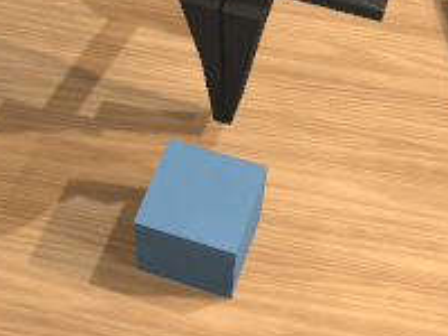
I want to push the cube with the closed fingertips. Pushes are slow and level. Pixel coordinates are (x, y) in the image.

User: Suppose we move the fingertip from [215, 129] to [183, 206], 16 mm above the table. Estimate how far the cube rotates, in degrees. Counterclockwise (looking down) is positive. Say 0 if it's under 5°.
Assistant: 13
